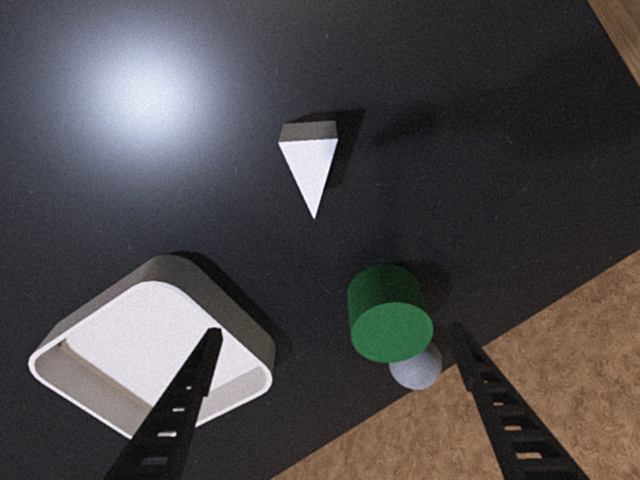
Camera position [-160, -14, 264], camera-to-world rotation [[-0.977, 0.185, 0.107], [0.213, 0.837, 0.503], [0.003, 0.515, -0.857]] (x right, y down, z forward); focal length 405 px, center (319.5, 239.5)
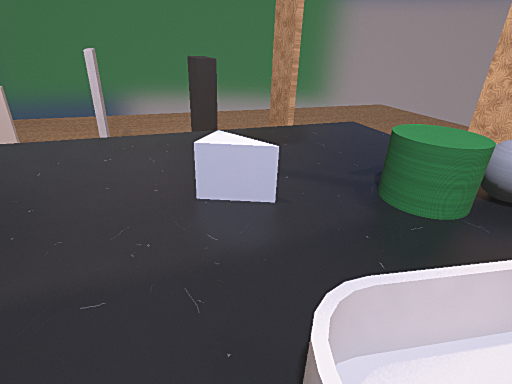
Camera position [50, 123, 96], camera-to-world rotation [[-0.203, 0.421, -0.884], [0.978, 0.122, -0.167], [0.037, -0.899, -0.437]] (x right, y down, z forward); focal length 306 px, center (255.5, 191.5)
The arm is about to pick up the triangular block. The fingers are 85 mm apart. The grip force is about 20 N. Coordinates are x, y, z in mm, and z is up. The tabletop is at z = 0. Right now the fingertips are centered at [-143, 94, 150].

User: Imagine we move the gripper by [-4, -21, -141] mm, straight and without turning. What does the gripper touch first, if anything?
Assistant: Nothing

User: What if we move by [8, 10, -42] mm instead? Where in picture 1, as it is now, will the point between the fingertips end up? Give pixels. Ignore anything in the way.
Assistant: [318, 286]

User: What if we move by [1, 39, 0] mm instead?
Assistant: [350, 397]

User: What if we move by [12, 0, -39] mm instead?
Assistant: [305, 276]

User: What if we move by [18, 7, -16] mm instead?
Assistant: [295, 323]

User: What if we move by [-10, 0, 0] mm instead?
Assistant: [361, 326]

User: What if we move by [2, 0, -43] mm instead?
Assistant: [327, 267]

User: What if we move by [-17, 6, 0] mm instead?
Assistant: [379, 335]

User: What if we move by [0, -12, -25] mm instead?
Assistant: [326, 268]
